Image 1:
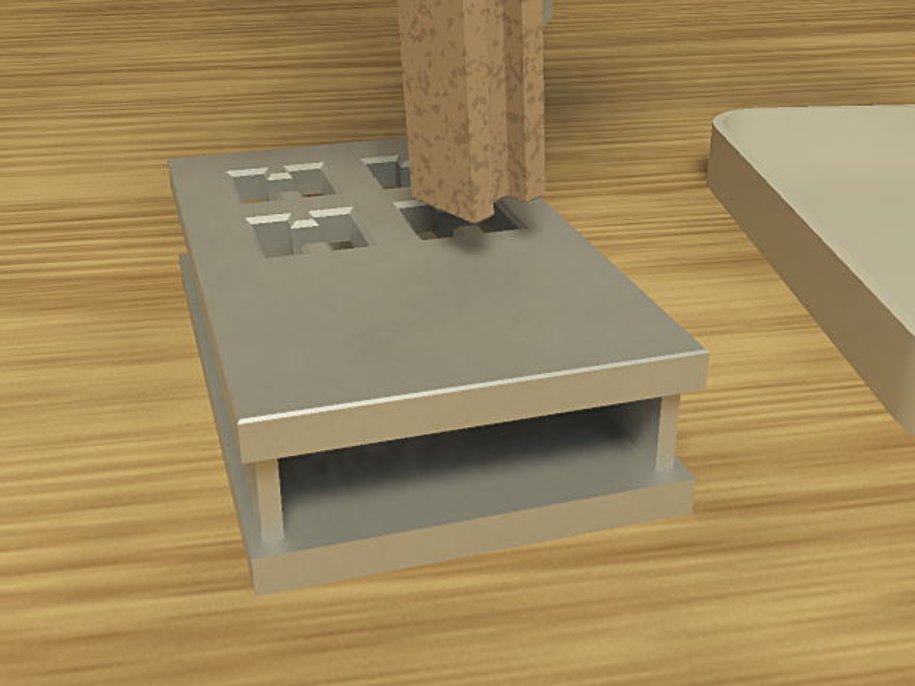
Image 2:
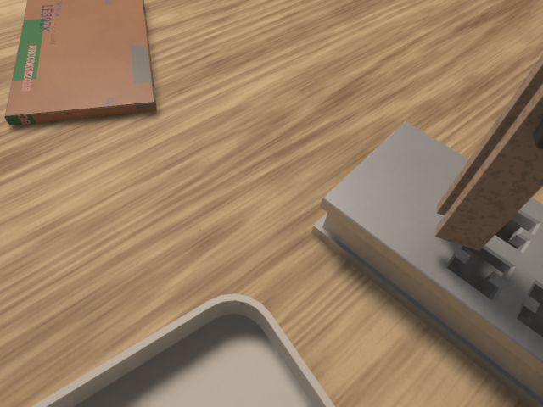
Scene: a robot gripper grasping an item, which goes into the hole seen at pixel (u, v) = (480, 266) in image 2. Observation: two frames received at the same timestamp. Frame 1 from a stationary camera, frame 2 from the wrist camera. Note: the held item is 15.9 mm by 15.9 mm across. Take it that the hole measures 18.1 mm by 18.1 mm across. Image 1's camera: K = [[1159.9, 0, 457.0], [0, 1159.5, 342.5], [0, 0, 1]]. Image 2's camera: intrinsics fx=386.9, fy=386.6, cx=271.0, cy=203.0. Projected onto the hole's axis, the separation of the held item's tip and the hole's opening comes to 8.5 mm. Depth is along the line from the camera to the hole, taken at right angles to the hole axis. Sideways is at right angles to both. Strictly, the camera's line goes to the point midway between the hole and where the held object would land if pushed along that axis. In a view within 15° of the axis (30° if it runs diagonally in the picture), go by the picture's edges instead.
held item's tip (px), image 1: [478, 198]
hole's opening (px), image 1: [458, 214]
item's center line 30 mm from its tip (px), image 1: [470, 19]
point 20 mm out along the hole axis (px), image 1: [458, 107]
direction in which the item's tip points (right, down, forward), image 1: [0.05, 0.87, 0.50]
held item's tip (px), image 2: [456, 228]
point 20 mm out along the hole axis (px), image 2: [512, 240]
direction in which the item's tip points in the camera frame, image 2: [-0.10, 0.62, 0.78]
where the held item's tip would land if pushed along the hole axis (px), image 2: [446, 239]
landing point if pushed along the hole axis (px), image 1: [478, 245]

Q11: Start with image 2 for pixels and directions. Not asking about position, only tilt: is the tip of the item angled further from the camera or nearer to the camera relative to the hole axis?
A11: nearer

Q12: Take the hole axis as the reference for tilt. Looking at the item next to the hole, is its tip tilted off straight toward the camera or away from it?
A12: Its tip is tilted off toward the camera.

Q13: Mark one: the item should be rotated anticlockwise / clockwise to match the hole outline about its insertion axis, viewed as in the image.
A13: clockwise

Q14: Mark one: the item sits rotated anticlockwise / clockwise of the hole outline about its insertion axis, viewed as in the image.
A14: anticlockwise

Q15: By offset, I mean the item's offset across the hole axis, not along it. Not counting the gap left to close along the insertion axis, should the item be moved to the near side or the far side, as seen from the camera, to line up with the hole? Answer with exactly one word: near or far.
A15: far

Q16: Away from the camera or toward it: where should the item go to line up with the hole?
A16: Away from it

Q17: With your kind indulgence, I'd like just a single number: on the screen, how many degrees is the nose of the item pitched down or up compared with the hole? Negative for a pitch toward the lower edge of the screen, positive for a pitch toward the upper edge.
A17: -2.3°

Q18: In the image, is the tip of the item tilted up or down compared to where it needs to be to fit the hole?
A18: down

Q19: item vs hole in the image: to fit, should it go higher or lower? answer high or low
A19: low

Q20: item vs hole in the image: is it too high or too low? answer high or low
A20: high
